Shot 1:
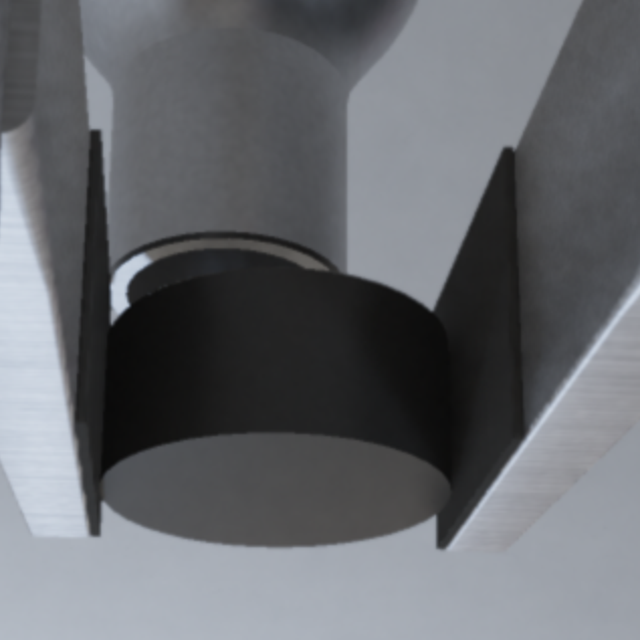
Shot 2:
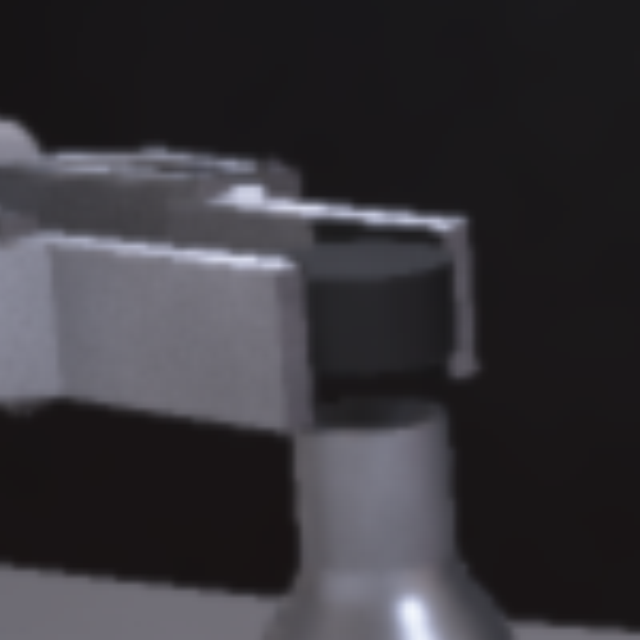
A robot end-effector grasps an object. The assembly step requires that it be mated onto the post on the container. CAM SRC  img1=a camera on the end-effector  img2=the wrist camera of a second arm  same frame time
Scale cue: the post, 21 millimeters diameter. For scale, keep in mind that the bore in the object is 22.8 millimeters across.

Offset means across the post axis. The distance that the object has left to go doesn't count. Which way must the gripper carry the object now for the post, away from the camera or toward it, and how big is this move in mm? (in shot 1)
Away from the camera, 4.9 mm.

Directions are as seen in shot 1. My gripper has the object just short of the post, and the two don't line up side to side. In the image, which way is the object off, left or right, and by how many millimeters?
Right, 4.4 mm

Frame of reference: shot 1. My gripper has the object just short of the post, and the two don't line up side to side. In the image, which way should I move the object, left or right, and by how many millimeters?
Left, 4.4 mm
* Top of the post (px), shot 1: (225, 297)
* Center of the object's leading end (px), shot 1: (276, 347)
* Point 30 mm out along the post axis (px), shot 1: (216, 635)
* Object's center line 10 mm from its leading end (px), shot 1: (274, 463)
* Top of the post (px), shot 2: (369, 413)
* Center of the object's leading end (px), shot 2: (357, 353)
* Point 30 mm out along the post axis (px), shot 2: (356, 191)
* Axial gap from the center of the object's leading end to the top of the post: 6.9 mm
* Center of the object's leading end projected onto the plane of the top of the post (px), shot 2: (360, 402)
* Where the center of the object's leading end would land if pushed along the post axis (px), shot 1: (277, 271)
